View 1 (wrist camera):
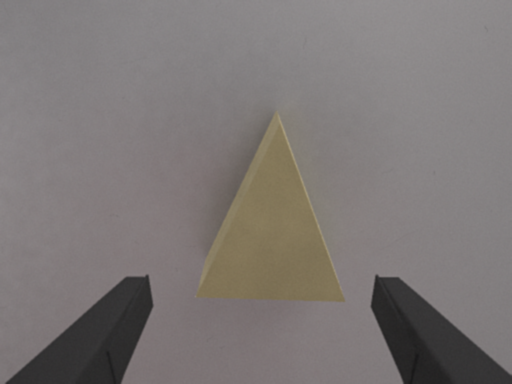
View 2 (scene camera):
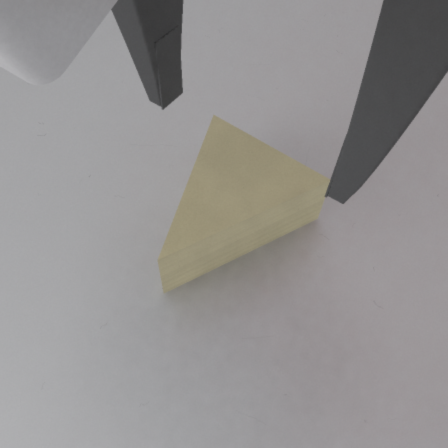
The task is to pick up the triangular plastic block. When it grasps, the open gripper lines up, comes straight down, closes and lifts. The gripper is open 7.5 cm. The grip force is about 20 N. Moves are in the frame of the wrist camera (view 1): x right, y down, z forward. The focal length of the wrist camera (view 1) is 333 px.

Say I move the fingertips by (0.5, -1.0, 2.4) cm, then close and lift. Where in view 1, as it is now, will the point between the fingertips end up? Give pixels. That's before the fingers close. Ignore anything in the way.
(271, 248)

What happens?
The fingers miss it, and close on air.
